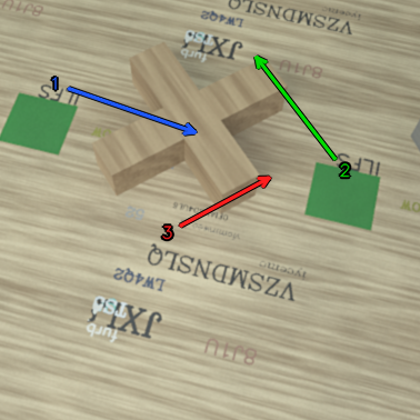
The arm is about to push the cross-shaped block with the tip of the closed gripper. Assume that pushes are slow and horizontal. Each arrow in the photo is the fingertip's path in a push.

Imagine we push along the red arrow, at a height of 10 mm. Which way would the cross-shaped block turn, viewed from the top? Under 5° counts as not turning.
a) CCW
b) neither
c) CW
a
